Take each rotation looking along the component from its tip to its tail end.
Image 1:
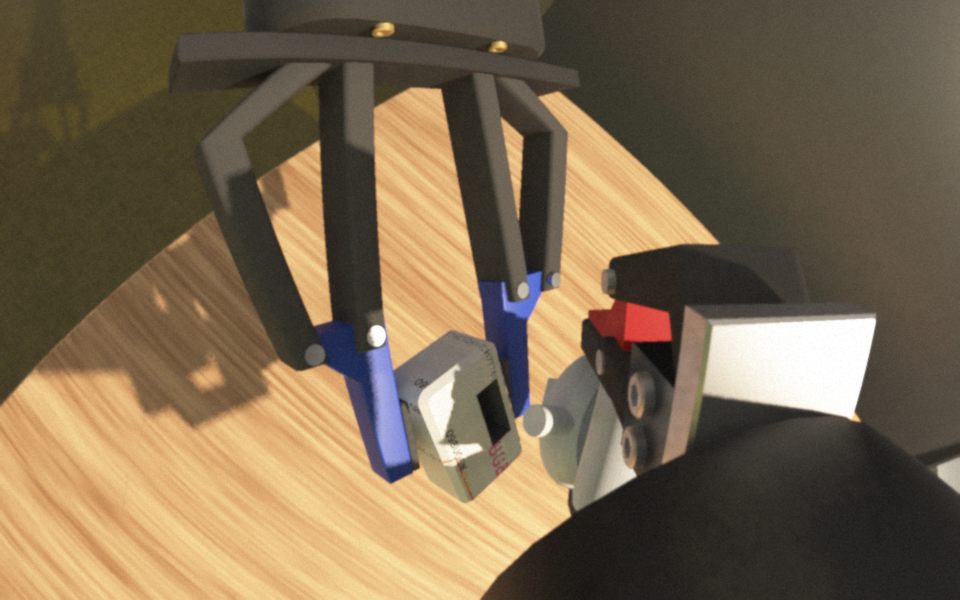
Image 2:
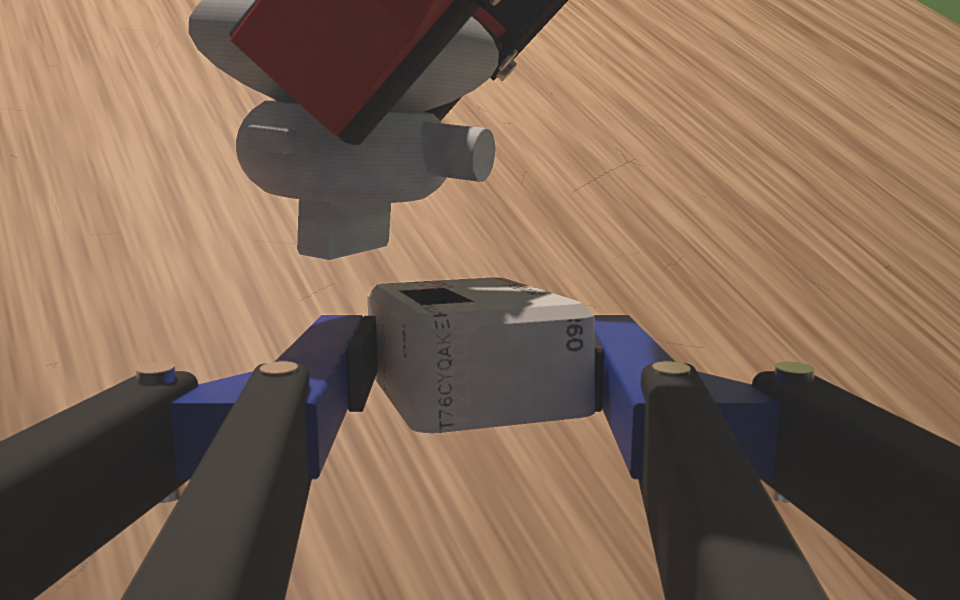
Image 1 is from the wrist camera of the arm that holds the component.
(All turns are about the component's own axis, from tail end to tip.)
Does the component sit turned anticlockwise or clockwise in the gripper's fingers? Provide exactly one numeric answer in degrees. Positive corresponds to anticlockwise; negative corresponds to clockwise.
22

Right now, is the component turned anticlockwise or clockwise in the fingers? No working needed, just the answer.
anticlockwise
